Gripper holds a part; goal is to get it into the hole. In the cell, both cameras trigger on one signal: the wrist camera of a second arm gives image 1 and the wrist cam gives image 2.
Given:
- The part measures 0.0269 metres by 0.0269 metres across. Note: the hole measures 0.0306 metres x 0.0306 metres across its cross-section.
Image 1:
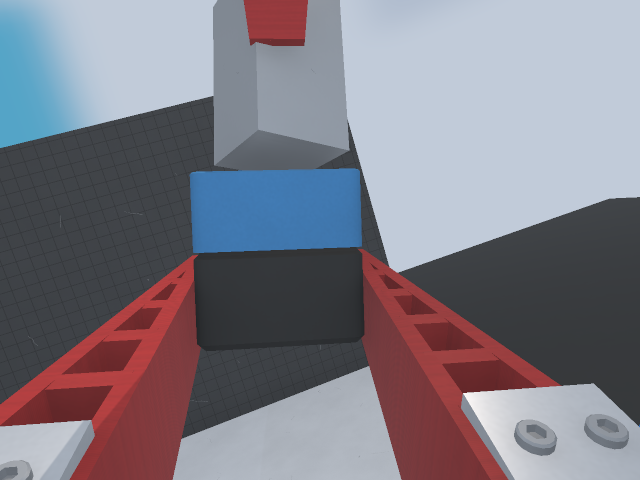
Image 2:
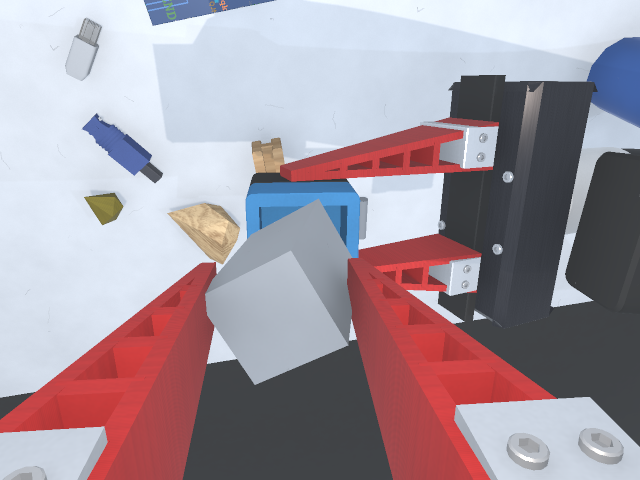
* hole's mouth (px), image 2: (303,247)
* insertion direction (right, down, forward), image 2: [-0.10, -0.33, 0.94]
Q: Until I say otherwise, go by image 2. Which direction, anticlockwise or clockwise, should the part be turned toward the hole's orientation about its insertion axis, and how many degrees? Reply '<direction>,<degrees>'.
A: clockwise,30
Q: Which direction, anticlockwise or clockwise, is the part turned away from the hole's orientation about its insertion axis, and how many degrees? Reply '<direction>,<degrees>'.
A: anticlockwise,30
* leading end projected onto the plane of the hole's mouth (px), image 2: (303,244)
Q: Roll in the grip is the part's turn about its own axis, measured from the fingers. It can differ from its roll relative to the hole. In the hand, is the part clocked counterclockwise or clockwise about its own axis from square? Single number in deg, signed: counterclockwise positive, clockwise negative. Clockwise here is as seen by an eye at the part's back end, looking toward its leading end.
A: 30
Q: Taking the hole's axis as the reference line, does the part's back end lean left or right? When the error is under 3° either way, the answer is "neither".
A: left
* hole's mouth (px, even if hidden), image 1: (276,179)
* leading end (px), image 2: (304,250)
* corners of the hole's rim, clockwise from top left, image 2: (258,206), (347,205), (345,285), (262,288)
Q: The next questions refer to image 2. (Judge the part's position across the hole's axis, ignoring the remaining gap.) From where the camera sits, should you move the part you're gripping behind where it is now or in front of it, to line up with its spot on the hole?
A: Behind
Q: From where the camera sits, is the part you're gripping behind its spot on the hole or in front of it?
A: In front
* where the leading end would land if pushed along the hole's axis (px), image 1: (280,179)
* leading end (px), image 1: (280,158)
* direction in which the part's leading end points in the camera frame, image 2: [0.12, -0.32, 0.94]
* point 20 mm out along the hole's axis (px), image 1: (273,104)
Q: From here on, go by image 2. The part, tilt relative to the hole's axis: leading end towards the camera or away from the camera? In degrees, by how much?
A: 2° away
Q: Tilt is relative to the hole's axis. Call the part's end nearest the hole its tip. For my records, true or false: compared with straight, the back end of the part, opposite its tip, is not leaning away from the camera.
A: True
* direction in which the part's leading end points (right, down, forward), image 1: [0.05, 0.98, -0.17]
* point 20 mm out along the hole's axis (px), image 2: (307,269)
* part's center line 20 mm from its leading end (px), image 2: (293,273)
